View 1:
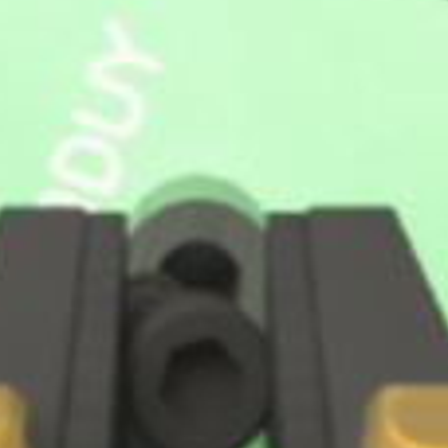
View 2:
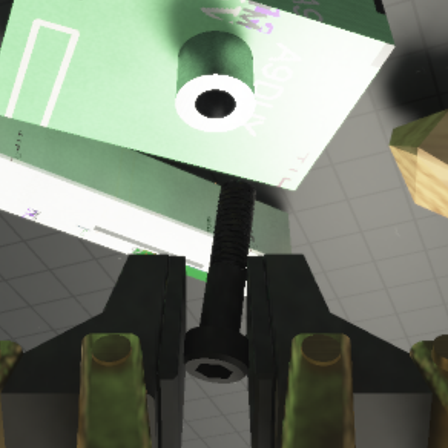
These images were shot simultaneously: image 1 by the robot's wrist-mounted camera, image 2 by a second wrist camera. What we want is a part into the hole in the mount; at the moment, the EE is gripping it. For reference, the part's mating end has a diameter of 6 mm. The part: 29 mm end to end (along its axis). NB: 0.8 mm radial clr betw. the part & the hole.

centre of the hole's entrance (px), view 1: (198, 285)
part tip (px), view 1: (148, 310)
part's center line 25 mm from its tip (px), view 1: (192, 371)
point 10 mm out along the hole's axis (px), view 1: (198, 315)
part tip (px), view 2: (238, 189)
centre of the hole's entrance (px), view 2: (215, 104)
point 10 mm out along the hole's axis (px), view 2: (215, 145)
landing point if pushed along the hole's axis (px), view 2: (236, 112)
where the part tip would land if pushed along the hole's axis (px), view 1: (154, 258)
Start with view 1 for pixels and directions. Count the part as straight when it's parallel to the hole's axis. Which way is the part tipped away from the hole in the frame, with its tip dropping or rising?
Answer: dropping
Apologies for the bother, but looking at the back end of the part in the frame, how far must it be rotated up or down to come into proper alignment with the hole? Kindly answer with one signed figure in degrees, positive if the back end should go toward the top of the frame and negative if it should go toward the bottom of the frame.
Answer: -6°
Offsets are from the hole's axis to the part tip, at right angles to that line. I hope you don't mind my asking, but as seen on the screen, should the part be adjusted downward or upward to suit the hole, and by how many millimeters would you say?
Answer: Downward, 2 mm
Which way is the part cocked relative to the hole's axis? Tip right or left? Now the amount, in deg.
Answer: left, 8°
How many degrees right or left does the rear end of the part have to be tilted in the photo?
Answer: 8° left.
